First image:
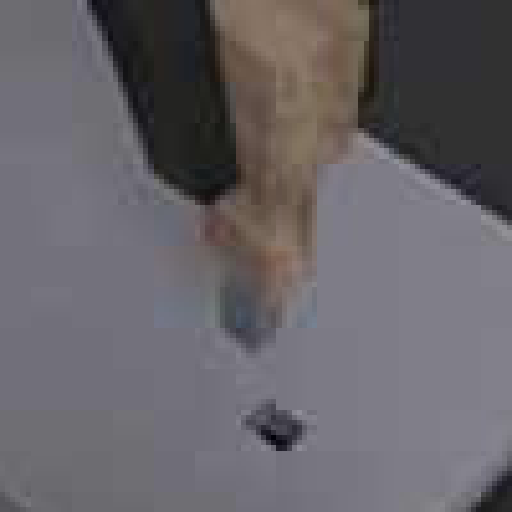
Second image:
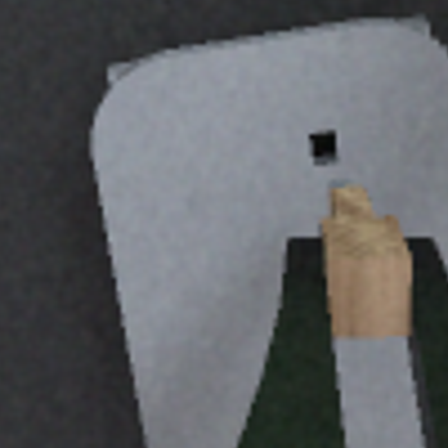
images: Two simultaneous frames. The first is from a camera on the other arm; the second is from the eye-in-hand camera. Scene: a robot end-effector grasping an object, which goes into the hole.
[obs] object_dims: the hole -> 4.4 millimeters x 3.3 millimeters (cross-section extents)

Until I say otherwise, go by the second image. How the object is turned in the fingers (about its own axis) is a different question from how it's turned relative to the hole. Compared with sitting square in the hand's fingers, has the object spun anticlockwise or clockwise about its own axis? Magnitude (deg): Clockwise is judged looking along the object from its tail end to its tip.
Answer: Unclear from this view: somewhere between 16.0° clockwise and 13.0° anticlockwise. I'd look again from closer, or from another side.
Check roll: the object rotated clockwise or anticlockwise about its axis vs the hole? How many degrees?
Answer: Unclear from this view: probably between 11.0° clockwise and 18.0° anticlockwise. A closer look or another angle would help.
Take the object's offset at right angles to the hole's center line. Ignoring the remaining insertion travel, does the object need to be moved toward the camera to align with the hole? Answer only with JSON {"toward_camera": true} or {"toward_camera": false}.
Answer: {"toward_camera": true}
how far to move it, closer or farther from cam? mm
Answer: closer, 3.0 mm
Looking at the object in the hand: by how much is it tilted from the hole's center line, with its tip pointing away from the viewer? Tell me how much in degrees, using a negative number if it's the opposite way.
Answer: 0.0
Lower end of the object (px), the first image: [248, 331]
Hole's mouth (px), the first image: [275, 426]
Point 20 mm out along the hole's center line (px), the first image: [291, 274]
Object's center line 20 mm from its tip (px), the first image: [262, 163]
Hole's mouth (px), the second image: [324, 148]
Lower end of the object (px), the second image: [340, 194]
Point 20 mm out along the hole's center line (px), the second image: [337, 195]
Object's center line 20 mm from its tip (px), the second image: [356, 247]
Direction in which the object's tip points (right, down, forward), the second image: [0.00, -0.32, 0.95]
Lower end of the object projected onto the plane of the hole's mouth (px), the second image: [333, 168]
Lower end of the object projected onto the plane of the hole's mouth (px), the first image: [242, 412]
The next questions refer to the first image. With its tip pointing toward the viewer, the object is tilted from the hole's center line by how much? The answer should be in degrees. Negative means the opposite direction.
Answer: 0.0
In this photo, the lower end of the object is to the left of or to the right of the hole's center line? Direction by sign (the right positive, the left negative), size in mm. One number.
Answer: -2.8
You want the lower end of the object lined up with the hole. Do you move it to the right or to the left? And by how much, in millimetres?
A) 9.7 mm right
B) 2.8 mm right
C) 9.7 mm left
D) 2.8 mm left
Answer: B
